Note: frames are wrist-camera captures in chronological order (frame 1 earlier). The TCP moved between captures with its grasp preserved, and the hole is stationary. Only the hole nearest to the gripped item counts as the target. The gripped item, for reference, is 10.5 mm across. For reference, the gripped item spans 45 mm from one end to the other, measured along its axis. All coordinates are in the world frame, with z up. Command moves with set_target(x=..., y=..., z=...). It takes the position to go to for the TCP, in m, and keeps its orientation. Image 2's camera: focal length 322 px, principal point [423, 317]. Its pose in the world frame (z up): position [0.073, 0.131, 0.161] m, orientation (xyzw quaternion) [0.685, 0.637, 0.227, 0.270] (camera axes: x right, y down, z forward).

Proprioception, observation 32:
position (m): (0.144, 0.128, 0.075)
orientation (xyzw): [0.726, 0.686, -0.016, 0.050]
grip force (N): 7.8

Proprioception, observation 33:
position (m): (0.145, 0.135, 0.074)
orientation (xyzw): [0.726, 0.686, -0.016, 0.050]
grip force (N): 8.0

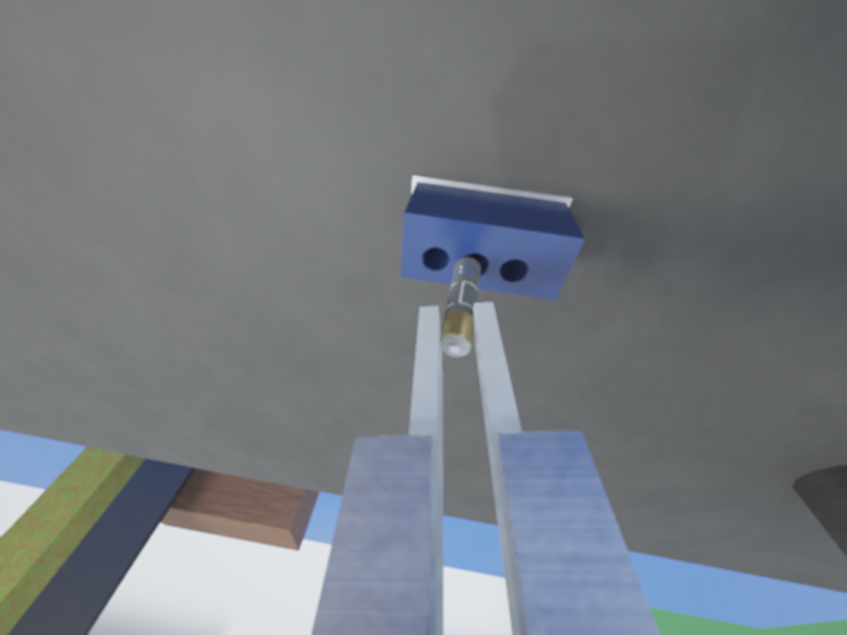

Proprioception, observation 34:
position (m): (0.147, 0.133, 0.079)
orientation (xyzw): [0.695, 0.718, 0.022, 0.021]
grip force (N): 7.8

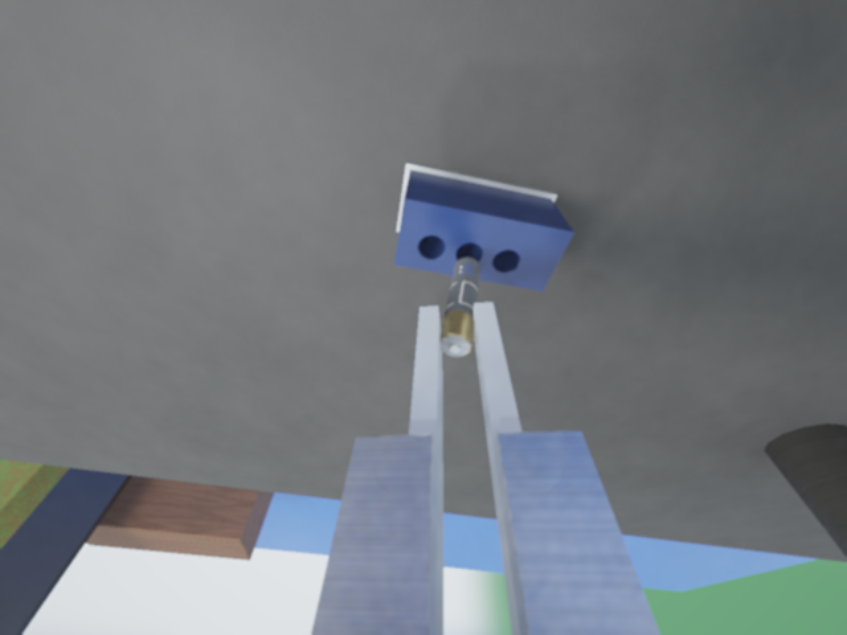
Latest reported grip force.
7.8 N
